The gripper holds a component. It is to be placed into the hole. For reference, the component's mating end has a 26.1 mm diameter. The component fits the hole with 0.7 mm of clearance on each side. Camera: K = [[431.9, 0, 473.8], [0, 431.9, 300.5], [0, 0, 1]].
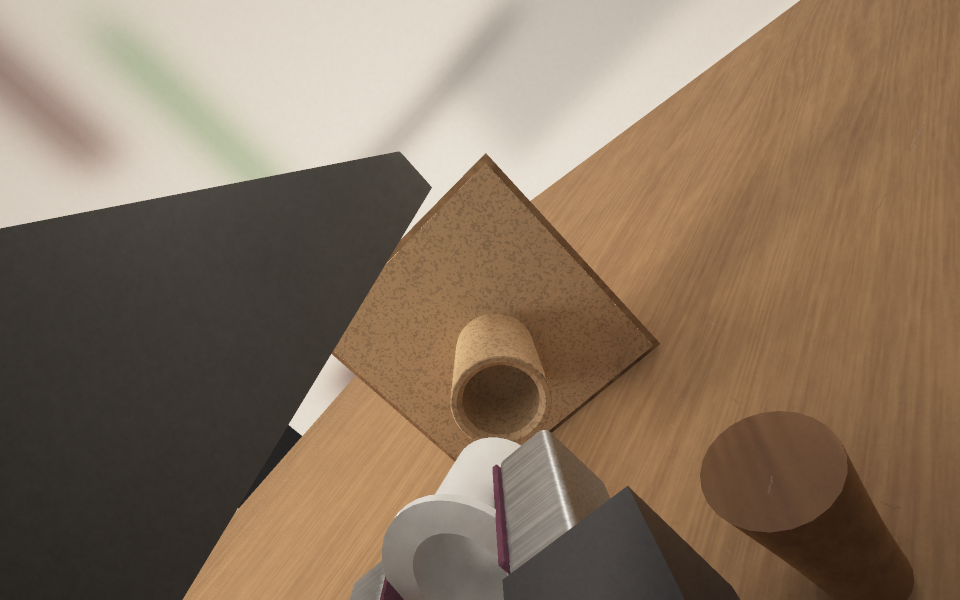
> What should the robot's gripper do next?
Tilt the component's back end 18 degrees right and 5 degrees away from the camera, pivoting on its leading end. Shift the component 2.6 mm right and 2.2 mm towards the camera. Then slide it straight in.
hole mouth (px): (501, 403)
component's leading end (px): (500, 482)
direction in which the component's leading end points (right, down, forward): [0.31, -0.22, 0.93]
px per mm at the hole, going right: 2.9
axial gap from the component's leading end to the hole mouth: 37.7 mm
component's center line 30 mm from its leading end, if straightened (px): (509, 582)
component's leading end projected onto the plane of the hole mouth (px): (494, 409)
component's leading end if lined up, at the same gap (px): (509, 474)
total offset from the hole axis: 3.4 mm
